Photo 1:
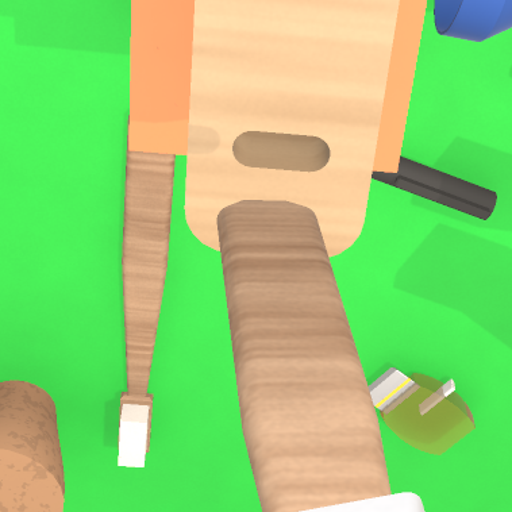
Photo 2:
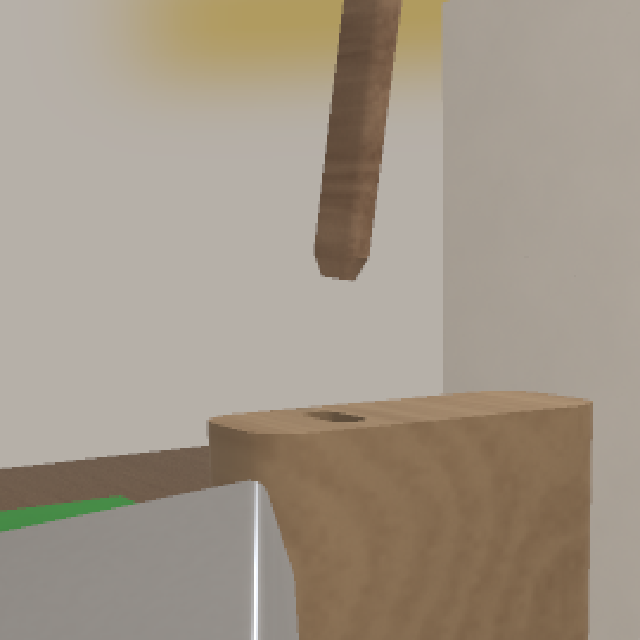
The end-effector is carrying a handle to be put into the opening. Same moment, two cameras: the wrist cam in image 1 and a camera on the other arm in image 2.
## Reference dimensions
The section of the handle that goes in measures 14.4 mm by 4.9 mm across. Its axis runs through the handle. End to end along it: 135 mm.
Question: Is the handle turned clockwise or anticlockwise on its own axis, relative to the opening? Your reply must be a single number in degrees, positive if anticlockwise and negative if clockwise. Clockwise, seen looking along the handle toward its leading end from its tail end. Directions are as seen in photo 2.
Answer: 1
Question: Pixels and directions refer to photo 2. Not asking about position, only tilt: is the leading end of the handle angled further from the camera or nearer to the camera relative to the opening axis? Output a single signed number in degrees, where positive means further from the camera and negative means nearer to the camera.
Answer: 1
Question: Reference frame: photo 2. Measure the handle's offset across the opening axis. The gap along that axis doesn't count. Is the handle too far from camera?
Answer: Yes
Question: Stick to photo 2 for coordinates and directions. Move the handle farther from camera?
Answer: No
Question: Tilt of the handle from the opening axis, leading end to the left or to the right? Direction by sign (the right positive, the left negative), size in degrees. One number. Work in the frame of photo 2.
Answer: -8
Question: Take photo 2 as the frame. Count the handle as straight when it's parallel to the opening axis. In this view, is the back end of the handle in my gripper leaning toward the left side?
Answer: No
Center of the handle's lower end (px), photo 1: (264, 209)
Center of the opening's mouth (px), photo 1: (281, 151)
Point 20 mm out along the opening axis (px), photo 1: (282, 214)
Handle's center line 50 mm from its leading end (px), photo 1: (305, 400)
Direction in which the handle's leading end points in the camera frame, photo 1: [-0.13, -0.50, 0.86]
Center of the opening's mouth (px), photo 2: (333, 416)
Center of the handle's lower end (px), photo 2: (337, 278)
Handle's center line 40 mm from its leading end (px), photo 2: (366, 41)
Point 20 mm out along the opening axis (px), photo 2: (331, 302)
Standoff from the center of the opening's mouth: 24.1 mm
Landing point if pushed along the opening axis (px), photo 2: (340, 413)
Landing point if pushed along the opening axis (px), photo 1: (265, 133)
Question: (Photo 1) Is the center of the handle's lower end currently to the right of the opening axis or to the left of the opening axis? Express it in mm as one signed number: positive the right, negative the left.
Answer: -2.7
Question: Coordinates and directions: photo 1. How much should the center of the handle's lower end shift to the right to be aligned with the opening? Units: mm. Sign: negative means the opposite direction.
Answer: 2.7
